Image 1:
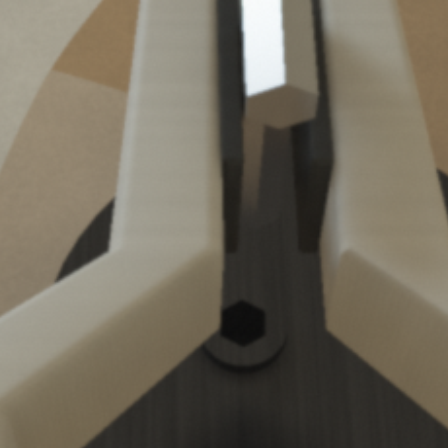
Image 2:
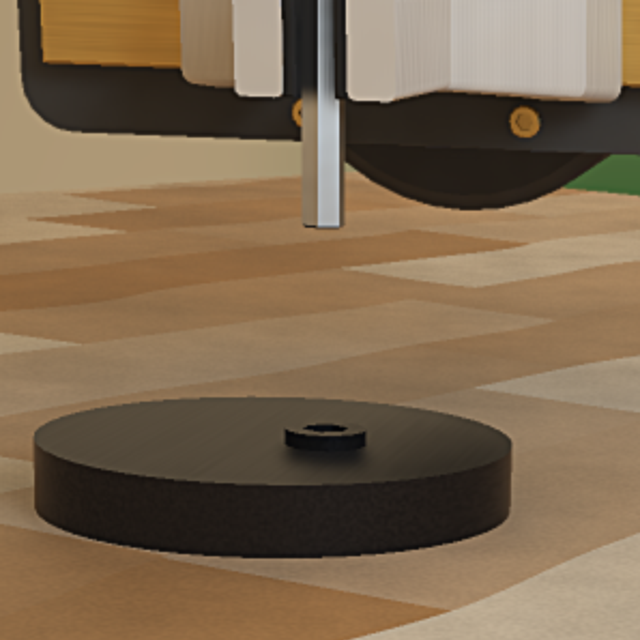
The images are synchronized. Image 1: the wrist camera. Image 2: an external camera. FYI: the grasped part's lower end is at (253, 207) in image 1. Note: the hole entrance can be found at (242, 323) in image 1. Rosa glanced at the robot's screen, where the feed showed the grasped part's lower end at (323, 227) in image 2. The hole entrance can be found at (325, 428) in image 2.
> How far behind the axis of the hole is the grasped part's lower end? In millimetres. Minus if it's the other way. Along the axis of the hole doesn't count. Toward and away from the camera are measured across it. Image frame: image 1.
-0.1
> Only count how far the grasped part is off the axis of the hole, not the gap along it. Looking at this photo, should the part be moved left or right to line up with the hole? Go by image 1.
It should be moved left.
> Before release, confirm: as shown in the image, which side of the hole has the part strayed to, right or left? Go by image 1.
Right
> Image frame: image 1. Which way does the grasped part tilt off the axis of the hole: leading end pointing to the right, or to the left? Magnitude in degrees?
1.2° left
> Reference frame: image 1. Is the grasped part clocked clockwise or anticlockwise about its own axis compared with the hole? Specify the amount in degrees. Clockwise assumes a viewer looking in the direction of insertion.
0.0°
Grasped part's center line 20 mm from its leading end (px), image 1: (263, 94)
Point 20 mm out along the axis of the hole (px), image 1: (245, 241)
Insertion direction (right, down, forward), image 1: [0.03, 0.58, 0.82]
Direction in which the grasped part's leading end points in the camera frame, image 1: [0.01, 0.57, 0.82]
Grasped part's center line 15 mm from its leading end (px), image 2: (323, 113)
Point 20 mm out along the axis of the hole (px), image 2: (327, 282)
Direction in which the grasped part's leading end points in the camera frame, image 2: [-0.05, 0.98, 0.20]
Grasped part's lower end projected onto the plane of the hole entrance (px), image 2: (320, 427)
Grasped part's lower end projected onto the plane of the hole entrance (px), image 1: (248, 324)
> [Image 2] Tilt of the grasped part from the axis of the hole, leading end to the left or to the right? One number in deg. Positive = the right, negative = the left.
+0.9
